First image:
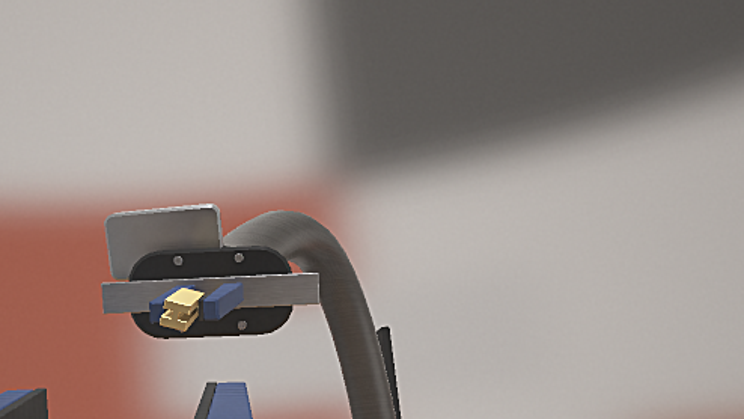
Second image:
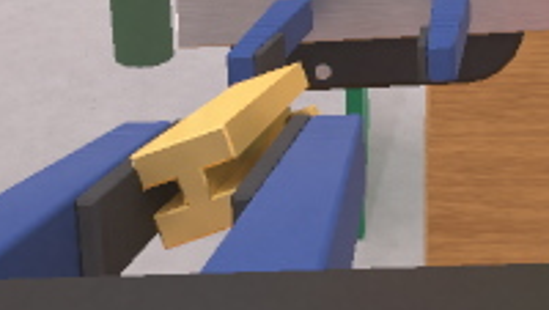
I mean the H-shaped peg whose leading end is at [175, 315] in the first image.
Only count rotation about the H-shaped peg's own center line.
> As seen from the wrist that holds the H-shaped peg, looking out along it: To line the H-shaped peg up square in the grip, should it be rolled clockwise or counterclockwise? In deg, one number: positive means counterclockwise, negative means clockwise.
-17
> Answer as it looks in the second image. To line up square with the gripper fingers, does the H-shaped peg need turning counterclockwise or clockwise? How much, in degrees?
clockwise, 17°
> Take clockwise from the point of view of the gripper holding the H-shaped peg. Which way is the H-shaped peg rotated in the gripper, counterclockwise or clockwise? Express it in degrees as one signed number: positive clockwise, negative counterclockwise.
-17
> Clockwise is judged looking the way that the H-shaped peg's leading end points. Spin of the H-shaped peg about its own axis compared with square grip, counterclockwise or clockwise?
counterclockwise
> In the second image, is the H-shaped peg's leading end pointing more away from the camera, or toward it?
away
